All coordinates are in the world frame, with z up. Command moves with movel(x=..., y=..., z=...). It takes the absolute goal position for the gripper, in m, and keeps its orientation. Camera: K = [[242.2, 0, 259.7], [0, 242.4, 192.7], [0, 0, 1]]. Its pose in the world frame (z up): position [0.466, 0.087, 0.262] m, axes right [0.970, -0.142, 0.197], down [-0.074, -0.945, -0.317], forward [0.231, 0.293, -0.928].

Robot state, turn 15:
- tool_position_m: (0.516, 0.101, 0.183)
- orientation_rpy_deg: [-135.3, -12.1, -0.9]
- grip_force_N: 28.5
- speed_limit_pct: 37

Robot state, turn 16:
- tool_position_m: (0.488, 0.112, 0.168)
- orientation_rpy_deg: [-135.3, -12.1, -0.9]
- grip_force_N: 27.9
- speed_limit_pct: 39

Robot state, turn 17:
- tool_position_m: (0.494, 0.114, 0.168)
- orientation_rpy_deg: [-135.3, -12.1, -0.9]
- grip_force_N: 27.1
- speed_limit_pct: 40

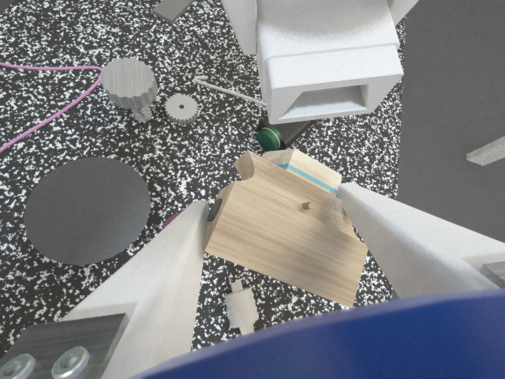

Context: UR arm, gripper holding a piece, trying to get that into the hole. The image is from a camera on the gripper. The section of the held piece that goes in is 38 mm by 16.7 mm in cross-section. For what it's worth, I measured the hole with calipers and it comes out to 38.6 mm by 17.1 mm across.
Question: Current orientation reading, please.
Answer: [-135.3, -12.1, -0.9]

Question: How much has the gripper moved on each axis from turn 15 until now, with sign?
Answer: (-0.022, 0.013, -0.015)

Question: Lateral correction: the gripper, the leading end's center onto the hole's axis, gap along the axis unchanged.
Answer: movel(x=0.502, y=0.113, z=0.180)

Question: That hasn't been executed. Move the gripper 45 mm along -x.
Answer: movel(x=0.449, y=0.114, z=0.168)
